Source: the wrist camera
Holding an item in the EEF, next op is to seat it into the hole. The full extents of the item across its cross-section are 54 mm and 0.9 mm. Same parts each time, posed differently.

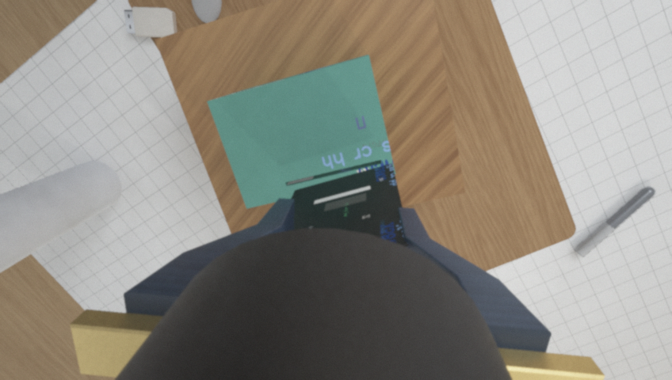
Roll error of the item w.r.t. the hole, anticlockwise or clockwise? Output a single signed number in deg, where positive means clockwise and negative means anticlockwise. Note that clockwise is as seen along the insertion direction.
-2

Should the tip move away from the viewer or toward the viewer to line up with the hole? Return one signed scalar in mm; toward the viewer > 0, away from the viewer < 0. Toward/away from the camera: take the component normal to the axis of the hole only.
-2.1

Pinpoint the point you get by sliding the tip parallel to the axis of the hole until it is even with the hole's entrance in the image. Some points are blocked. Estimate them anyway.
(343, 172)

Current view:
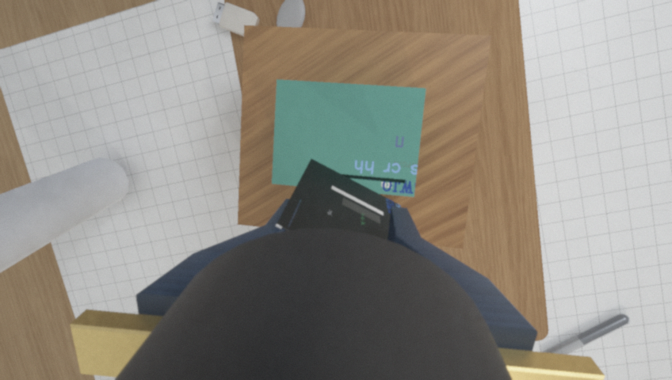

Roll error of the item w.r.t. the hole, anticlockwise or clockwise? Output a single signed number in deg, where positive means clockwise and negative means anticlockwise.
24

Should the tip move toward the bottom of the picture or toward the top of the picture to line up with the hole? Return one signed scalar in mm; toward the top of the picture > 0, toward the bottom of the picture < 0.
-0.5

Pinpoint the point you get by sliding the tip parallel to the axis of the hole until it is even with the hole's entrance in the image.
(360, 176)

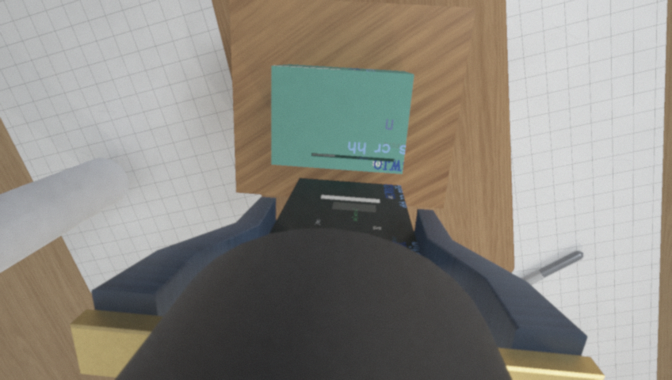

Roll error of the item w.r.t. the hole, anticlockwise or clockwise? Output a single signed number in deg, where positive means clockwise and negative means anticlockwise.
0

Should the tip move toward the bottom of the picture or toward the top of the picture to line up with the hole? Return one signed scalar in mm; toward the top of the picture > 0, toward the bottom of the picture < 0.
0.0

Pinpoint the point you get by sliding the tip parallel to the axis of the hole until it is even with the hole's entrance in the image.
(352, 157)

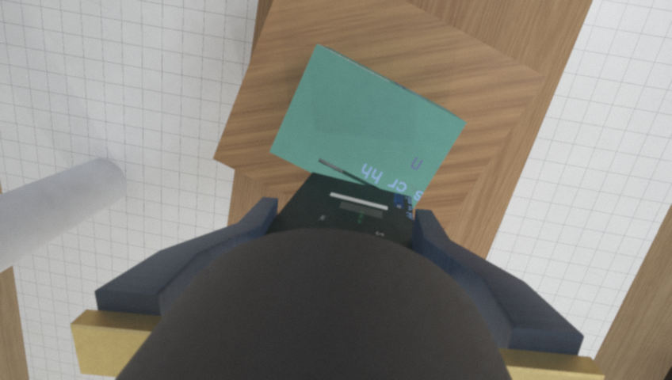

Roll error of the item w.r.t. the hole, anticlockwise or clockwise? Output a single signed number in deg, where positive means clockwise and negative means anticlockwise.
-14

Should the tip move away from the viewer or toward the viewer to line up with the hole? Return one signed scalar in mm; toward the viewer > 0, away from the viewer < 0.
-2.9

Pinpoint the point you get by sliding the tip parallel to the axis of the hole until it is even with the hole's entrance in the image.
(362, 176)

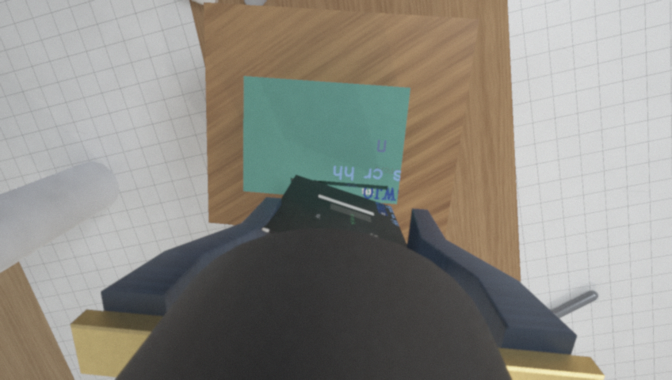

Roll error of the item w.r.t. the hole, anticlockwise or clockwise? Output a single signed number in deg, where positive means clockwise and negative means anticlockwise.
15

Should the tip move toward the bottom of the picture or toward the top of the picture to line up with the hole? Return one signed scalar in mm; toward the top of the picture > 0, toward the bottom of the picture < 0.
1.1

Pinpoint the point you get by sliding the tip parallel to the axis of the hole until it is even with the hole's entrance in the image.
(344, 186)

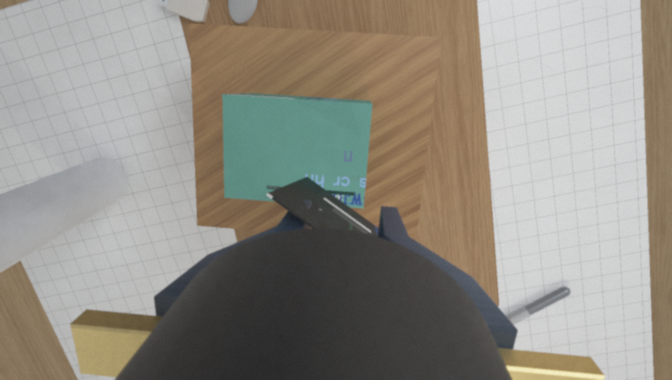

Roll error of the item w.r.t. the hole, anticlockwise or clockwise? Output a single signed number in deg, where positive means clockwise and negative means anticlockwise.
31

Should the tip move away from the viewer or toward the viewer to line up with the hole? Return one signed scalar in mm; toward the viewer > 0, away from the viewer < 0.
-7.1

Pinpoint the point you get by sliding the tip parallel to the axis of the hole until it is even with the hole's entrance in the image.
(349, 191)

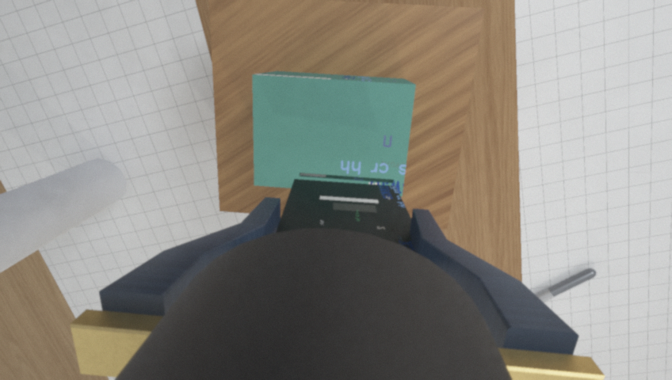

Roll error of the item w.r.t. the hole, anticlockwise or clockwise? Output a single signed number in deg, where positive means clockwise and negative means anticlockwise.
1

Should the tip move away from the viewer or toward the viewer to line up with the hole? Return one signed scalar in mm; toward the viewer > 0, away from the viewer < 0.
-3.5

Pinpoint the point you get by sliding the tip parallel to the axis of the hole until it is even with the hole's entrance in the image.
(346, 172)

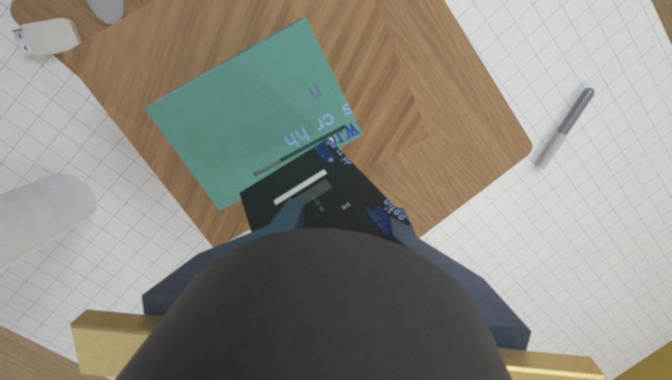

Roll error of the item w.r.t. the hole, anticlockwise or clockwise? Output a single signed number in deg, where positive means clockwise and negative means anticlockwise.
0

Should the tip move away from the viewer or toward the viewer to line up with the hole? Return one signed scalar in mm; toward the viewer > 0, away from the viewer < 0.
5.0

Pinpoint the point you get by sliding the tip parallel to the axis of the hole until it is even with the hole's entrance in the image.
(284, 161)
